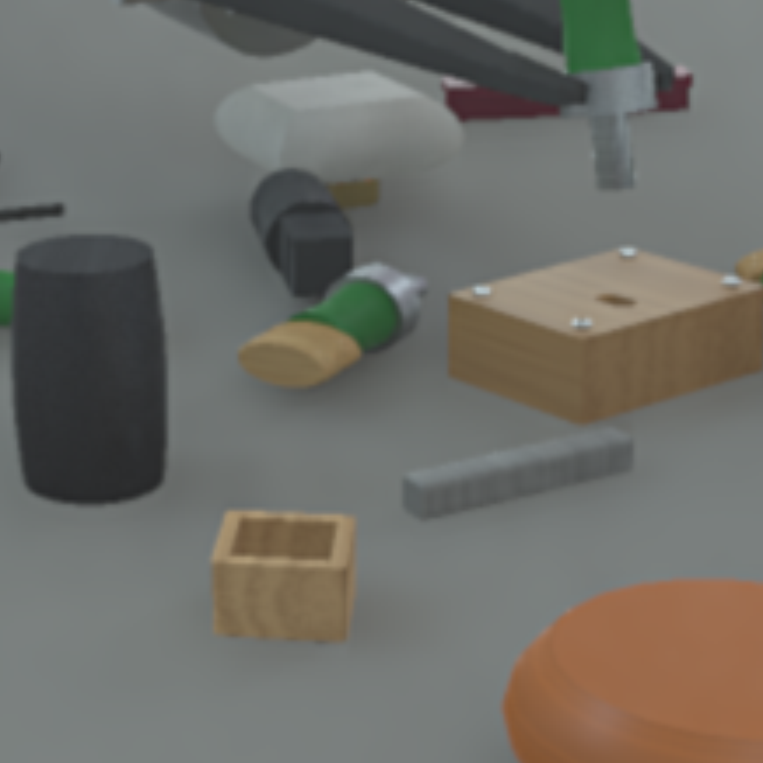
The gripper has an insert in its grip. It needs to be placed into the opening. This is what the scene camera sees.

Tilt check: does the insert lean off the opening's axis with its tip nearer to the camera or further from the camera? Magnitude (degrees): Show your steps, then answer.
If it were straight, the insert would be seen about 75° from end-on
It's seen about 85° from end-on
Its rear end leans 85 - 75 = 10° further from the camera, so its tip points nearer to the camera
=> Nearer, 10 deg
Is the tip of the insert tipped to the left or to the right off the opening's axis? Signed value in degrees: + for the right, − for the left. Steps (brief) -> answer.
Tip at x=616, y=188
30 mm back along its center line: x=602, y=60
If it were straight, that would be at x=619, y=62
The difference has a component of 17.2 px to the left
At about 4.56 px/mm, that's 17.2 / 4.56 = 3.8 mm
Its rear end leans asin(3.8 / 30) = 7° that way, so its tip points to the right
=> 7
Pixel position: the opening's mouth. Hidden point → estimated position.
x=616, y=300
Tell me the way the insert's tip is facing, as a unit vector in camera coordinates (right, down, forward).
[0.13, 0.99, 0.05]
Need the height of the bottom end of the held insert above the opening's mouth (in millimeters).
28.5 mm
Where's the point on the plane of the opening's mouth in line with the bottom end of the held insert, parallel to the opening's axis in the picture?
x=614, y=305
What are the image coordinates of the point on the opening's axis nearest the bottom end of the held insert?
x=618, y=184
